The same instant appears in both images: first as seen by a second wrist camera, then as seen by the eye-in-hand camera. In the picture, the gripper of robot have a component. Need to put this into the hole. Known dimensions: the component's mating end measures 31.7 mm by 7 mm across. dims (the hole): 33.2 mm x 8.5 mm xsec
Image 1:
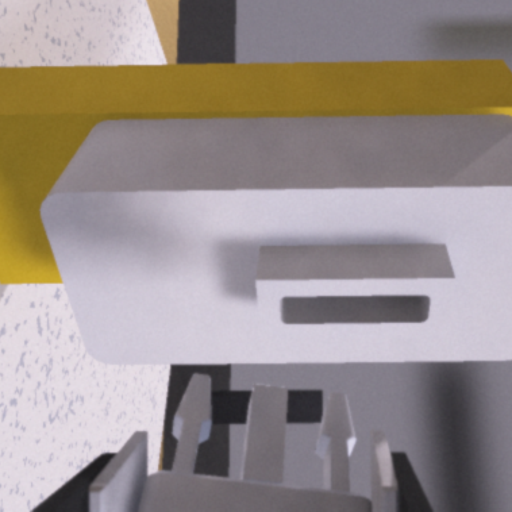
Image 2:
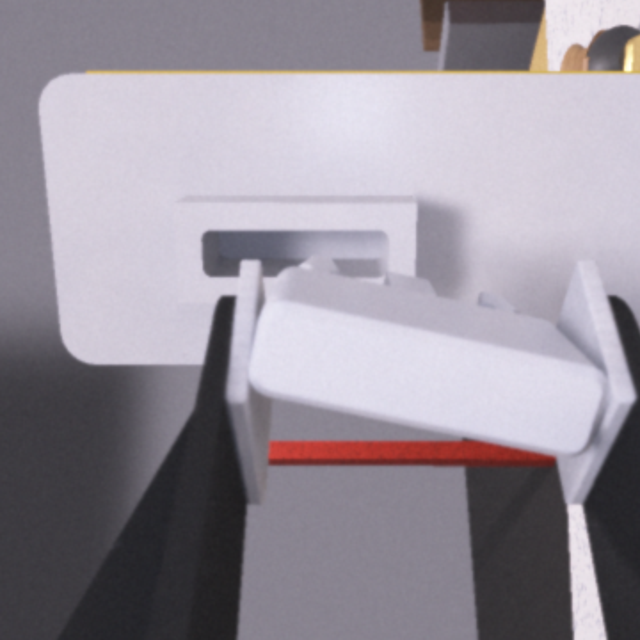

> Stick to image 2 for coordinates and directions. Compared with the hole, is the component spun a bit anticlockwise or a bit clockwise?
clockwise

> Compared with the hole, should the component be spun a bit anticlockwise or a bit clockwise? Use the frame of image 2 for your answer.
anticlockwise

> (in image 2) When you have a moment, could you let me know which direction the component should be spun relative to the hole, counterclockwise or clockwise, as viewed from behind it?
Counterclockwise

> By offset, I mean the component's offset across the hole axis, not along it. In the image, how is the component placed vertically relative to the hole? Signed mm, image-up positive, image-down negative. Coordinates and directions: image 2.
-2.1 mm

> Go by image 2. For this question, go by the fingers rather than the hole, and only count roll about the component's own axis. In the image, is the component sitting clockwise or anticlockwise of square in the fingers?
clockwise

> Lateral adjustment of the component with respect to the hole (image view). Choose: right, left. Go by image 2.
Left
